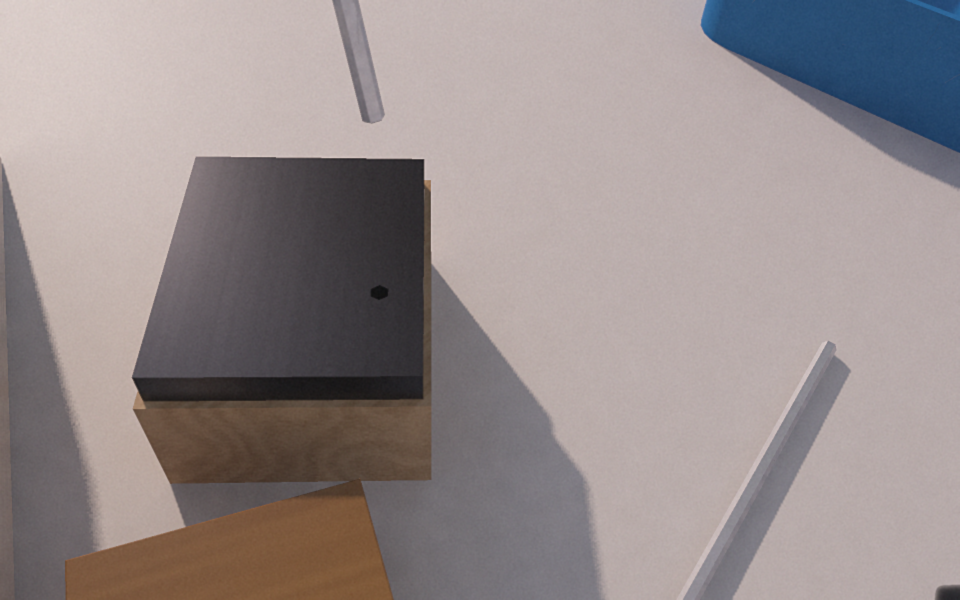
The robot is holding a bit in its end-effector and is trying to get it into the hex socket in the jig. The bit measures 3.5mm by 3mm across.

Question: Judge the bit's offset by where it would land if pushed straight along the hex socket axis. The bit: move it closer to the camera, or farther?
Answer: Farther
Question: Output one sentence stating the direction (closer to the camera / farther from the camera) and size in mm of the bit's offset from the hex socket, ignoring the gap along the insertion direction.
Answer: The bit is 1.1 mm closer to the camera.
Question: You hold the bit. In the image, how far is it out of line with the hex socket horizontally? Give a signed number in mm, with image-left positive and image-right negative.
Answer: -1.0 mm
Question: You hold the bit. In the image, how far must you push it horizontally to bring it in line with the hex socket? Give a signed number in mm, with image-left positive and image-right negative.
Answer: +1.0 mm
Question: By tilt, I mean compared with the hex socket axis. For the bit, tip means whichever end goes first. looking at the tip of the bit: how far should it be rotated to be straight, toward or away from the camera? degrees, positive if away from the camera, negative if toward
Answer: +14°
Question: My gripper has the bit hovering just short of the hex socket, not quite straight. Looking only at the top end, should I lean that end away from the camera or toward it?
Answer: Toward the camera.
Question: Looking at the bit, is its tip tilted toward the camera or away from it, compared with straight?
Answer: toward
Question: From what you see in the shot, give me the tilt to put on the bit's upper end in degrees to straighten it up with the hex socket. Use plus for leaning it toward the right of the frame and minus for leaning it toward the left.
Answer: 9°
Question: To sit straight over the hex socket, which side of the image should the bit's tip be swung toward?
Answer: Left
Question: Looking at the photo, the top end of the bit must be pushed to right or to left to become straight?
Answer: right
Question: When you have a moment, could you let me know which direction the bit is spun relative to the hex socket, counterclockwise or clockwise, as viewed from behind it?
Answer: Clockwise
